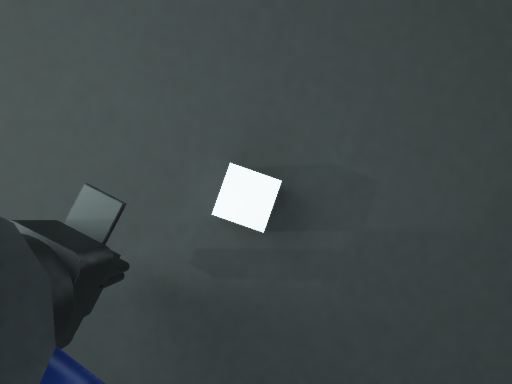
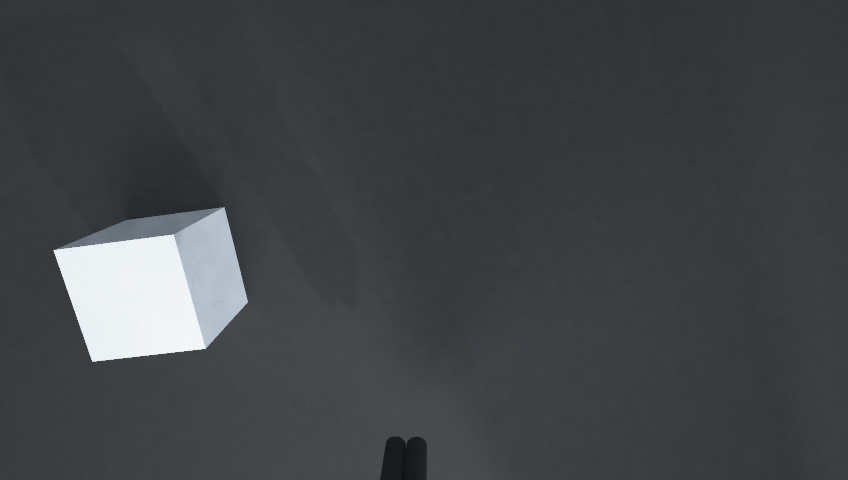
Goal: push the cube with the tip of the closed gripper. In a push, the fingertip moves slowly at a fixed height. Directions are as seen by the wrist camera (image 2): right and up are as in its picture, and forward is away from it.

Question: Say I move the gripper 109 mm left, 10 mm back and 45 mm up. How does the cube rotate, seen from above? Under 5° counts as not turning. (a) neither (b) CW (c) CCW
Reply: b

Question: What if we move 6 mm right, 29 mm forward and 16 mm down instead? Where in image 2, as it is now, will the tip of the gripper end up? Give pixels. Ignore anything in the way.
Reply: [425, 471]

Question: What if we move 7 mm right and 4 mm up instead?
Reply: [429, 450]
